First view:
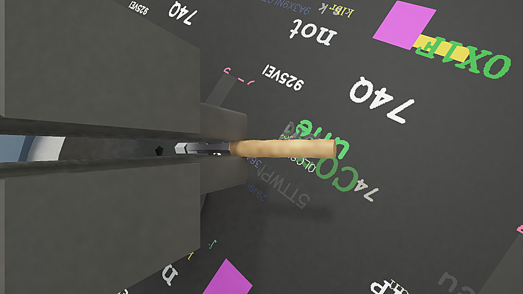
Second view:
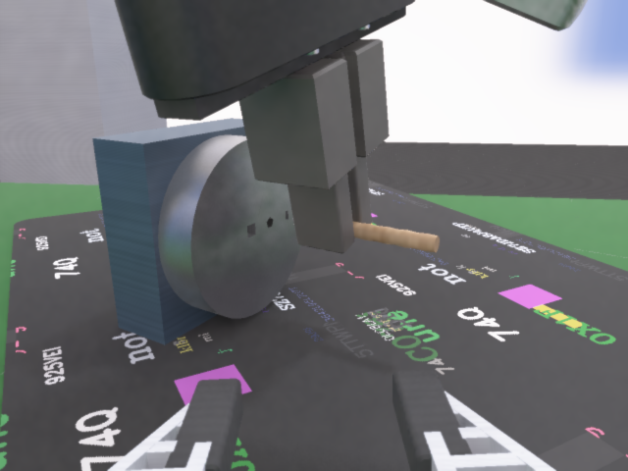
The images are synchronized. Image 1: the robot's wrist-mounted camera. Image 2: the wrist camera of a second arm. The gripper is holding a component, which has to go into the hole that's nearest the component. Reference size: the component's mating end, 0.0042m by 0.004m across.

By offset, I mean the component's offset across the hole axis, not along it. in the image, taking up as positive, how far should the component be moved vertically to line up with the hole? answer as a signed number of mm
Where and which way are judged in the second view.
-3.3 mm
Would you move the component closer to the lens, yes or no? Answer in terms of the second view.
No
